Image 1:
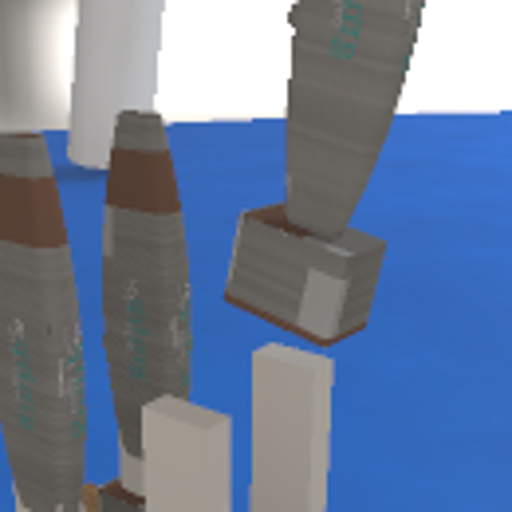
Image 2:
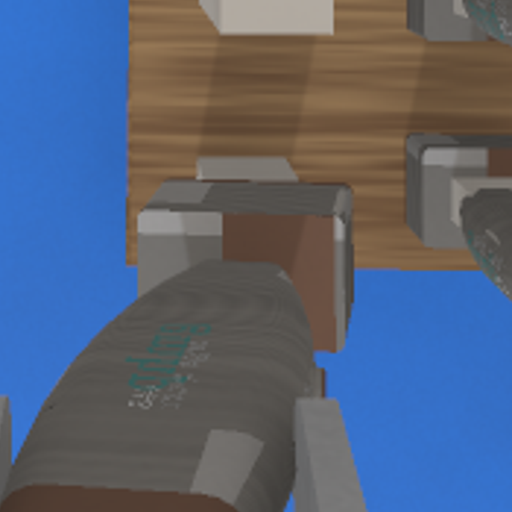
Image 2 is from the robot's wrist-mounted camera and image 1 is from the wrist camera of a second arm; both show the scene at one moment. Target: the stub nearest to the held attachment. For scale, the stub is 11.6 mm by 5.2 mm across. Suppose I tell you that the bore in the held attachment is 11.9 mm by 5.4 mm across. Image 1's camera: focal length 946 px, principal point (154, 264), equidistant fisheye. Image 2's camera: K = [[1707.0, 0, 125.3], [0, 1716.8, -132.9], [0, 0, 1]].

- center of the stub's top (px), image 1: (292, 355)
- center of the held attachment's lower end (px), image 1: (294, 314)
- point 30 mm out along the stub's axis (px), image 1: (294, 163)
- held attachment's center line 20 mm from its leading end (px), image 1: (322, 186)
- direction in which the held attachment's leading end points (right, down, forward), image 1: [-0.15, 0.92, 0.37]
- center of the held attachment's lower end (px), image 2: (257, 241)
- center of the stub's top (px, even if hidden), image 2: (274, 257)
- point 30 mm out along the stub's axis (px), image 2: (306, 333)
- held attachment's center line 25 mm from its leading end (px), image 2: (223, 317)
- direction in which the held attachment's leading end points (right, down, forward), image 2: [0.19, -0.04, 0.98]
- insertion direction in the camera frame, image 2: [0.00, 0.02, 1.00]
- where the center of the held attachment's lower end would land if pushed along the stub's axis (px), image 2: (251, 225)
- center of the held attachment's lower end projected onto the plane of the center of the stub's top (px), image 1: (293, 365)
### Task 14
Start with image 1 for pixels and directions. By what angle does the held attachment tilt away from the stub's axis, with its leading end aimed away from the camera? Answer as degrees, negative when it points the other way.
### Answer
3.6
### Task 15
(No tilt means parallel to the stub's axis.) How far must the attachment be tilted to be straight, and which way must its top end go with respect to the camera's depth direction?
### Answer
3.6 degrees, top end away from the camera
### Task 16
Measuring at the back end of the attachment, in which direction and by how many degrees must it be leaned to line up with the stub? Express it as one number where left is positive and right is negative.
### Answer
+10.9°
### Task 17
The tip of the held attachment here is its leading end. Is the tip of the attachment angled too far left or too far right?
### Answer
Too far left
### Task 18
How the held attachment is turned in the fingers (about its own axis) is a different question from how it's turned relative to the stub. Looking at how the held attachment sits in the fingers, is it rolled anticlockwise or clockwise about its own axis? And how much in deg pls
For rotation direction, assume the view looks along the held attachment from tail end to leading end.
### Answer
1.1° anticlockwise
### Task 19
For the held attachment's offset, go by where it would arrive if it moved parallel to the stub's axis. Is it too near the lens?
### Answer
Yes
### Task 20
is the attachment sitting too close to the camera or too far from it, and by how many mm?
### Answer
too close to the camera, 4.0 mm
